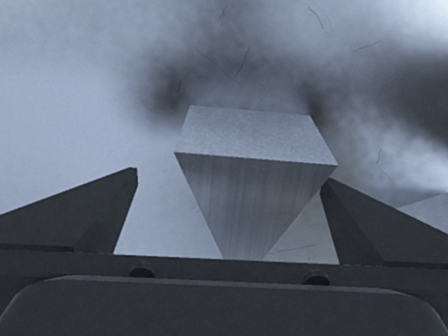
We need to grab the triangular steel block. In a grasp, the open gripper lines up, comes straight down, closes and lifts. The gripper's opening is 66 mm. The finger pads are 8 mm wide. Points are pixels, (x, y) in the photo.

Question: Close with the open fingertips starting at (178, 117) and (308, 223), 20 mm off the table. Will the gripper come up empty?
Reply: No
